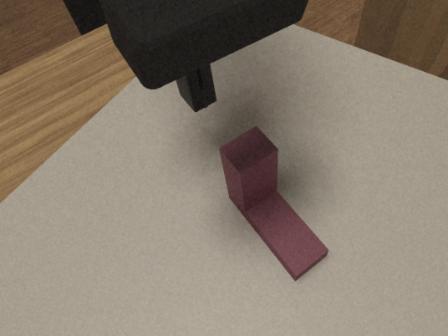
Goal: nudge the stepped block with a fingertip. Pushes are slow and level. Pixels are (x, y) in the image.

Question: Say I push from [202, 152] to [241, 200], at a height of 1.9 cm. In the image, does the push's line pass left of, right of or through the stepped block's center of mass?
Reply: Left of it

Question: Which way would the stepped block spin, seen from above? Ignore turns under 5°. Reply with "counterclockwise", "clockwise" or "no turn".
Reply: counterclockwise
